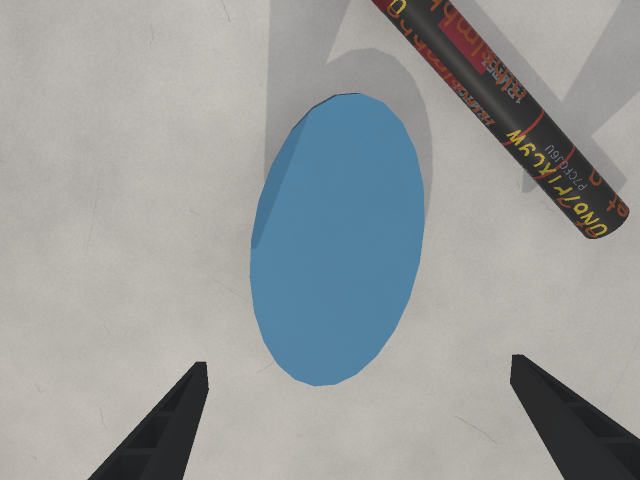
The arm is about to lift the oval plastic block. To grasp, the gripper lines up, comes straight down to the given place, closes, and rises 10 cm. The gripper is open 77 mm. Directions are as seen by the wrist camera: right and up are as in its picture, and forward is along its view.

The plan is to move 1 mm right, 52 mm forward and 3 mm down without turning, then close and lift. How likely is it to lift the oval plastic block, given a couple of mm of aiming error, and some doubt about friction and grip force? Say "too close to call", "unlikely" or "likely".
too close to call

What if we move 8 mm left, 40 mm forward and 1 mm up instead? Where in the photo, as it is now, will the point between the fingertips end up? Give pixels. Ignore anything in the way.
(326, 338)

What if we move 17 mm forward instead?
(355, 357)

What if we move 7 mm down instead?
(359, 399)

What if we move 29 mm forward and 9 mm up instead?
(352, 318)
